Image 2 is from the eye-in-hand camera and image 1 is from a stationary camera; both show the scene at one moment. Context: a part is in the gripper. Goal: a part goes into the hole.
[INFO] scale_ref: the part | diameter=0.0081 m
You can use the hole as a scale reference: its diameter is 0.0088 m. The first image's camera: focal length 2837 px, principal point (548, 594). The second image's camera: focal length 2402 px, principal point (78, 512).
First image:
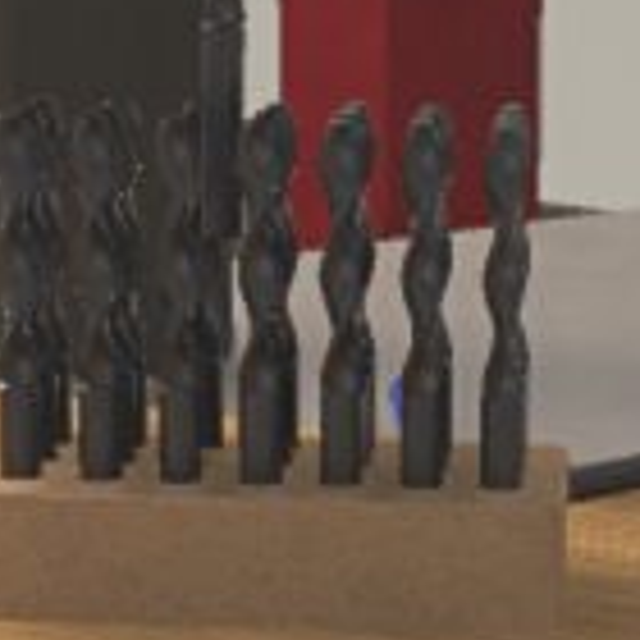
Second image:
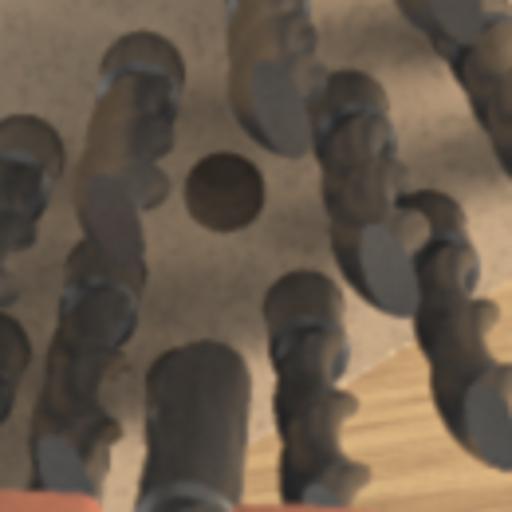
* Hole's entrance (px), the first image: (192, 461)
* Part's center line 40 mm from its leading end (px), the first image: (224, 25)
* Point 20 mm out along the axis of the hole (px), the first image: (191, 360)
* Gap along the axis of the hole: 43.0 mm
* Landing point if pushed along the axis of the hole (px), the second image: (209, 264)
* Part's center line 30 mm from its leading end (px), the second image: (190, 490)
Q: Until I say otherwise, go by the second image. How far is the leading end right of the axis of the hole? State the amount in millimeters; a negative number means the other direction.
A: -1.5
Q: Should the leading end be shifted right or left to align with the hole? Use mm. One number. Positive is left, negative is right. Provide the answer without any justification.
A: -1.5
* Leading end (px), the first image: (222, 237)
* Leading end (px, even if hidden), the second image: (206, 380)
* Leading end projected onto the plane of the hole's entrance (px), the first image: (225, 456)
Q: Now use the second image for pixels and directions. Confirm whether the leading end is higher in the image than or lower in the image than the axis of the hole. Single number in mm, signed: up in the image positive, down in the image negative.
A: -7.7
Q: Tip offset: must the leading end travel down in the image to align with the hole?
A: No
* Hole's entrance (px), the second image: (224, 192)
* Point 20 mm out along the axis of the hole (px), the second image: (224, 236)
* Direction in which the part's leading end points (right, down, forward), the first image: [-0.04, 0.96, 0.29]
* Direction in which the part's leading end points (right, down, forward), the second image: [0.09, -0.33, 0.94]
